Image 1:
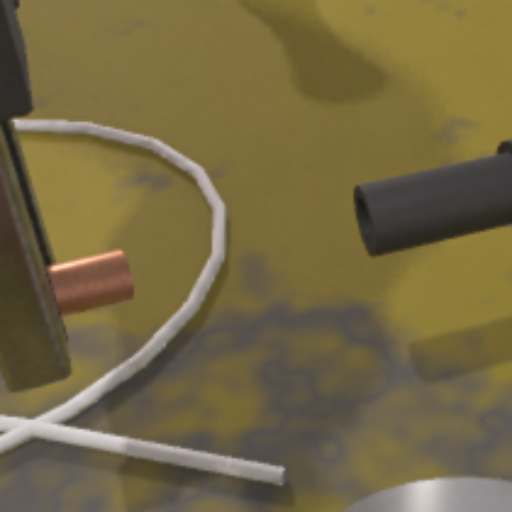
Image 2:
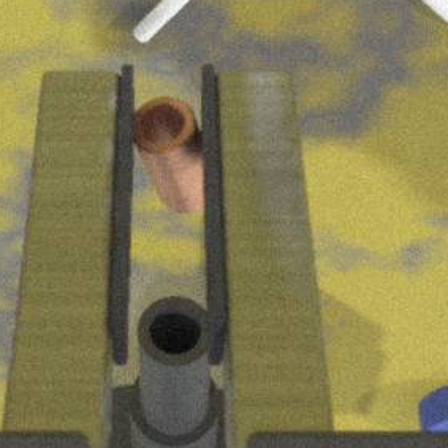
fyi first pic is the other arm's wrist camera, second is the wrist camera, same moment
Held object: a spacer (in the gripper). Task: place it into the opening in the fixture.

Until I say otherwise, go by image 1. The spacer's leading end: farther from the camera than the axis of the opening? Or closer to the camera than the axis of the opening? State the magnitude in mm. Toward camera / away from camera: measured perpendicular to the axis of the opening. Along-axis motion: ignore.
1.6 mm farther
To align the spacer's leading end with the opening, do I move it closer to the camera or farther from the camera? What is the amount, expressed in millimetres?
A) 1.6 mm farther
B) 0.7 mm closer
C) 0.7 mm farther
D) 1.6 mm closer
D
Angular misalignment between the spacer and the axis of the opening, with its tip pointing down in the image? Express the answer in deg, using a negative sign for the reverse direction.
-1
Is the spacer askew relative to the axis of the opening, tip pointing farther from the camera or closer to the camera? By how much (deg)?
14° farther
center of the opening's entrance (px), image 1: (364, 221)
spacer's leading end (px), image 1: (125, 274)
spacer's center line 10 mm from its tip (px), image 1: (59, 290)
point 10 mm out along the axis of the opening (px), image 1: (305, 235)
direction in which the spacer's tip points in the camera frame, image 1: [0.85, -0.24, 0.48]
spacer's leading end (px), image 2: (187, 186)
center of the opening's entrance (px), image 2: (175, 330)
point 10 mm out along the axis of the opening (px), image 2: (175, 298)
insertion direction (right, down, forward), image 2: [0.00, 0.69, 0.72]
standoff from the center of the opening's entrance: 38.5 mm
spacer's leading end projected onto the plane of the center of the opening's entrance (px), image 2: (184, 326)
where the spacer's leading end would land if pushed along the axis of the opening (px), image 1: (362, 220)
